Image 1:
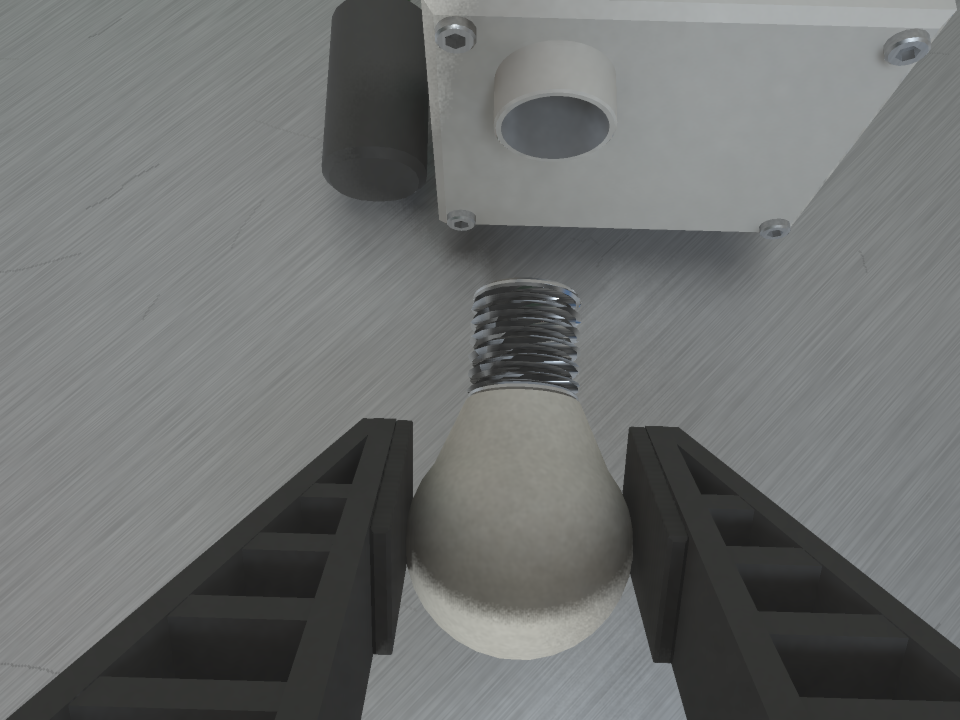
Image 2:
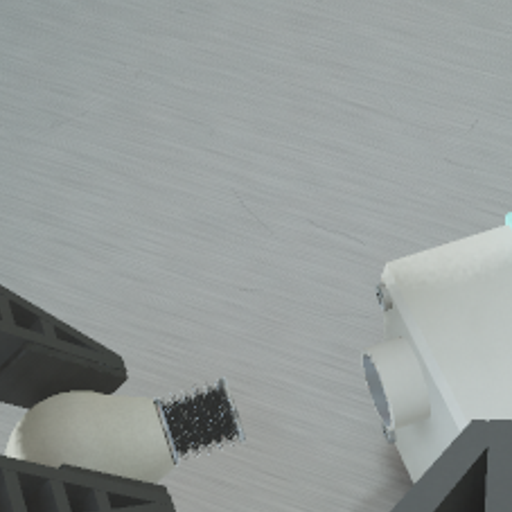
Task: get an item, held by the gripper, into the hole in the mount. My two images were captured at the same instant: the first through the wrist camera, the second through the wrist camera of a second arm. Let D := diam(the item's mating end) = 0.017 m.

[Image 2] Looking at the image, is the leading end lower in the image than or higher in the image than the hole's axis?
higher
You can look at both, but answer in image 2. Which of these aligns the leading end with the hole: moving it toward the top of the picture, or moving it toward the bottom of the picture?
down
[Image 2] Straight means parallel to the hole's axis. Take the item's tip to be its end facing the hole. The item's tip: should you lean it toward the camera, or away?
away
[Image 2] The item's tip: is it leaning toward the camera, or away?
toward
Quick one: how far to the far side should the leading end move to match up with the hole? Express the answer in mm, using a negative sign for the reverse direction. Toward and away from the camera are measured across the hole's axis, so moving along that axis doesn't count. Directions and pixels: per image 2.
1.6
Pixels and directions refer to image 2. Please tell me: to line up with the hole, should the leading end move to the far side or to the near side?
far side
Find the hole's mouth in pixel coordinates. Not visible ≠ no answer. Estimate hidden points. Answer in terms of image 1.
(554, 129)
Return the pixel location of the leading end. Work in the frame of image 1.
(526, 297)
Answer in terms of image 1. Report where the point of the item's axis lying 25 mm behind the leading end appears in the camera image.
(521, 458)
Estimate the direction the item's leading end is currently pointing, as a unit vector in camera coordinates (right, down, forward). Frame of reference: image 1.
[0.05, -0.95, 0.30]
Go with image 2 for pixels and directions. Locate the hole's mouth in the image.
(376, 390)
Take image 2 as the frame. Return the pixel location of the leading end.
(235, 409)
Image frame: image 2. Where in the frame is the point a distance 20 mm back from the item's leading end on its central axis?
(151, 436)
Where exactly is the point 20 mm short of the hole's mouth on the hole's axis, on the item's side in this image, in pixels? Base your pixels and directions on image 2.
(298, 417)
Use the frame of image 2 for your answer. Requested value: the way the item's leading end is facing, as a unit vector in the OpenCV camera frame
[0.92, -0.31, 0.25]
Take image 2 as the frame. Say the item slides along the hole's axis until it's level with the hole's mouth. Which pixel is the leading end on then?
(368, 363)
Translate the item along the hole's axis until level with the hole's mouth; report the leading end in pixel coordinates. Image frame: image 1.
(528, 111)
